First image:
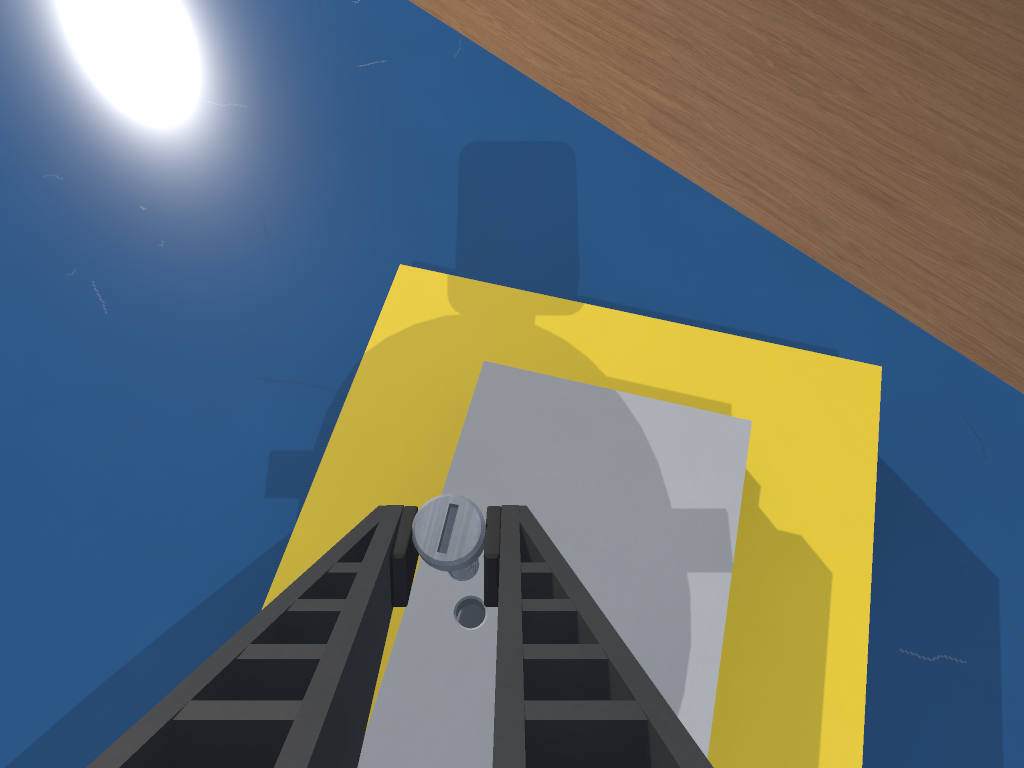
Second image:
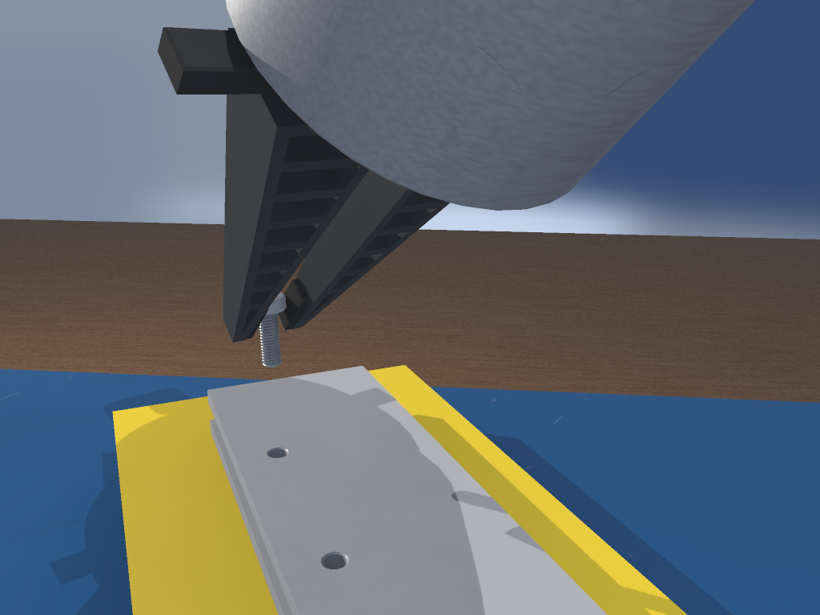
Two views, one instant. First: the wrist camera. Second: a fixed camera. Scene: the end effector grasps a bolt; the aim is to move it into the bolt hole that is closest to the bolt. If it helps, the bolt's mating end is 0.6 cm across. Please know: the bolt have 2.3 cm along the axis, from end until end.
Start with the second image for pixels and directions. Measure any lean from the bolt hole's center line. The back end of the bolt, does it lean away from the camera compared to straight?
No
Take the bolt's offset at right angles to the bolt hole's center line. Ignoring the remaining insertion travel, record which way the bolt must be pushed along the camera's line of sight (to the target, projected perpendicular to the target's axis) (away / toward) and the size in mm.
Toward, 0.7 mm
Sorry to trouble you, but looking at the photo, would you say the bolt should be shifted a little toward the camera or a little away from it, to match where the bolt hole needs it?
toward
